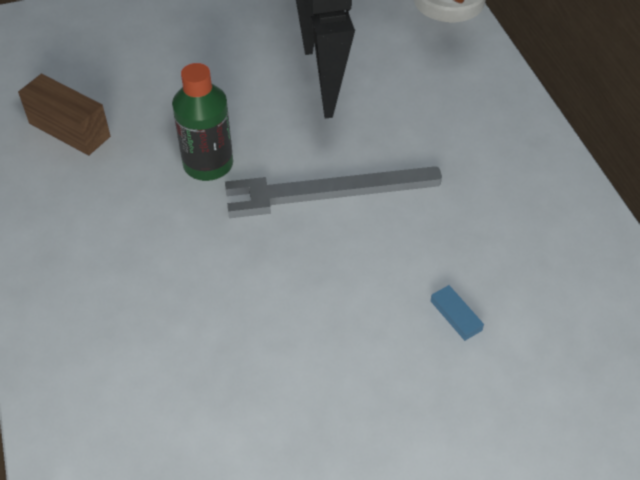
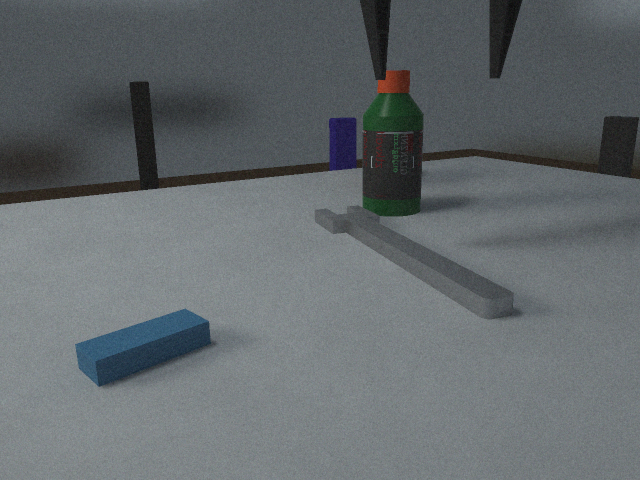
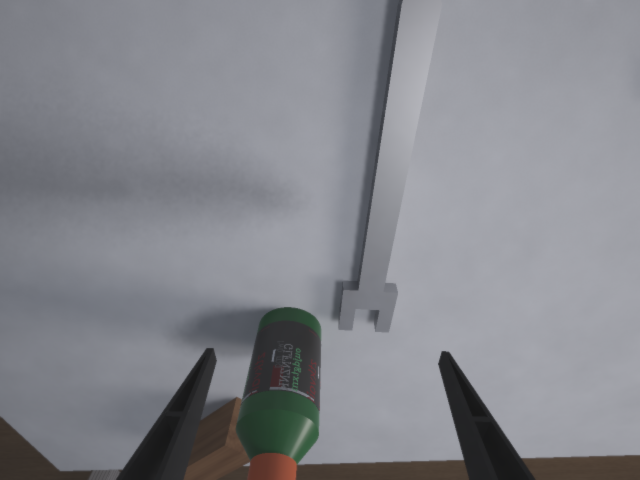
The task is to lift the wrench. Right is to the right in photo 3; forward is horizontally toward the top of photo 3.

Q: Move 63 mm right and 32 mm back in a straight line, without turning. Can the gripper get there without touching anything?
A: Yes.
